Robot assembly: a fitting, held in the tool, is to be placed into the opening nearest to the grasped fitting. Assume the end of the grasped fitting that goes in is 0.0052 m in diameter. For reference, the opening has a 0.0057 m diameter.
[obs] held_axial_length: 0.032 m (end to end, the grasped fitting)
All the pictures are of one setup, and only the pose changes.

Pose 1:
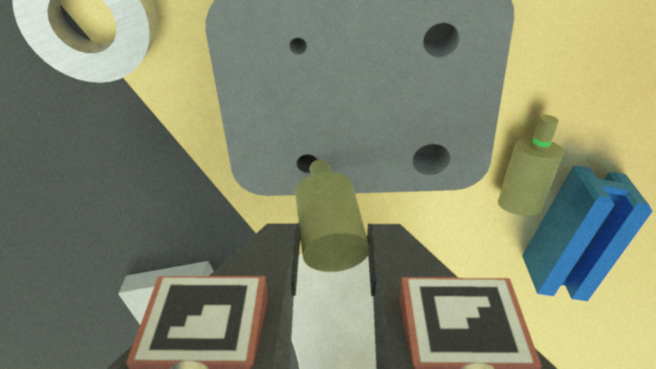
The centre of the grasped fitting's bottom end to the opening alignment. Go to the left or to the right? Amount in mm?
3.2 mm left

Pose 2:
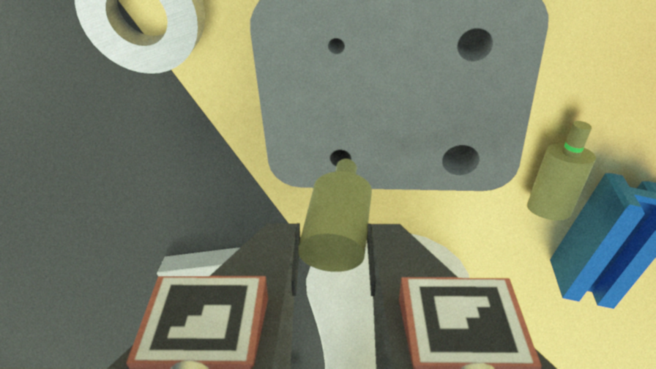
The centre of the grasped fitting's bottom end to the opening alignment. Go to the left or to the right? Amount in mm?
1.9 mm left
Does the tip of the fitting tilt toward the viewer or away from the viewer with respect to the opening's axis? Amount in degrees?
0°

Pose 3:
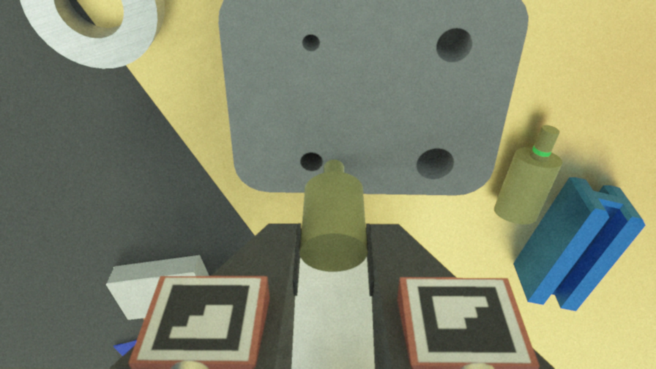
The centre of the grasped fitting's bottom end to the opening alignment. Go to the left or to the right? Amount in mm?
5.8 mm left
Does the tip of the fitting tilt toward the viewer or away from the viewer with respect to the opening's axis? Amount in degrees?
0°
